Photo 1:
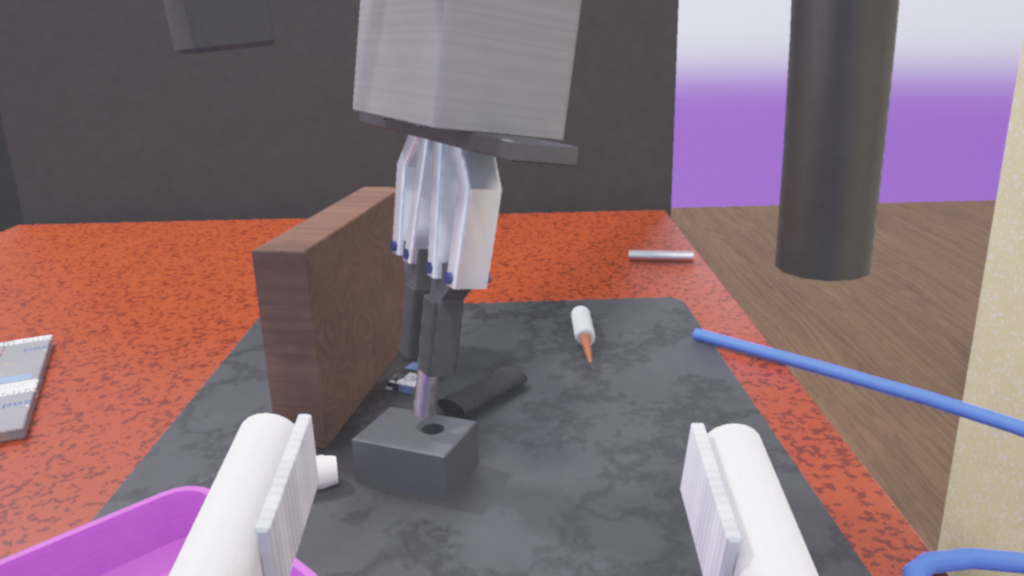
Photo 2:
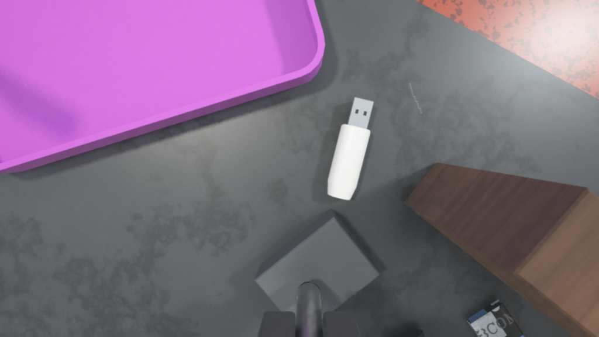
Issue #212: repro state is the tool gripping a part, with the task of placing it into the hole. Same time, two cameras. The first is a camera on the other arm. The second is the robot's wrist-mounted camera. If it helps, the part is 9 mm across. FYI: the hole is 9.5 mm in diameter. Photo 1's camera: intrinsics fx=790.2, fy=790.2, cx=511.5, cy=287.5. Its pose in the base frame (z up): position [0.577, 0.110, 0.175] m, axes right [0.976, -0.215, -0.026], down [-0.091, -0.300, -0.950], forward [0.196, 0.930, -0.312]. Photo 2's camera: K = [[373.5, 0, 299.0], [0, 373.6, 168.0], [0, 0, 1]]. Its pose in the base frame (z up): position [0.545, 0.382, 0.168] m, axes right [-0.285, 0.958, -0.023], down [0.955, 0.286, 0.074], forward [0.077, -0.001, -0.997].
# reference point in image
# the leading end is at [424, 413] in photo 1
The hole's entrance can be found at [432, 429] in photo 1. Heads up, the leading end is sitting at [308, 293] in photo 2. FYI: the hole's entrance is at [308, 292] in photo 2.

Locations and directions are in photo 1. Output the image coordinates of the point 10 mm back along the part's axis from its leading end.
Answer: [426, 389]

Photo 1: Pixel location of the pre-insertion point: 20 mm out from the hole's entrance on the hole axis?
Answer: [429, 384]

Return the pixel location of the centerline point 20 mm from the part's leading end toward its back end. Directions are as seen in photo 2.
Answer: [308, 327]

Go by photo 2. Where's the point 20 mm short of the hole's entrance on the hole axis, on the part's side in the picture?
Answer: [308, 315]

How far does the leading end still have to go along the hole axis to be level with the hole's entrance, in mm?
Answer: 8.2 mm

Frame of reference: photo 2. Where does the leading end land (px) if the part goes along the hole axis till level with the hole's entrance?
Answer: [308, 285]

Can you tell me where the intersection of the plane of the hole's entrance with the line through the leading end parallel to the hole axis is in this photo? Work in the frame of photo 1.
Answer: [425, 431]

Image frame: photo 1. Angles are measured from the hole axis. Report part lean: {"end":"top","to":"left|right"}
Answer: {"end":"top","to":"right"}

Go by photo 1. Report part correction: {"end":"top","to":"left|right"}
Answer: {"end":"top","to":"left"}

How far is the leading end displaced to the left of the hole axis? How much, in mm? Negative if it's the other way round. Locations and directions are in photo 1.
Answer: 3.0

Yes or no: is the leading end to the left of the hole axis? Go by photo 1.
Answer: yes

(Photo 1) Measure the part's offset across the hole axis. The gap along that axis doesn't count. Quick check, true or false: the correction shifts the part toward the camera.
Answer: False

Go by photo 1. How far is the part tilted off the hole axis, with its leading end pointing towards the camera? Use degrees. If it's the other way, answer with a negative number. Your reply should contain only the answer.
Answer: 4

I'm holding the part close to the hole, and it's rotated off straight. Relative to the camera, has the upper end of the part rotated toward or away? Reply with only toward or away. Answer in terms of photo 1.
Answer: away
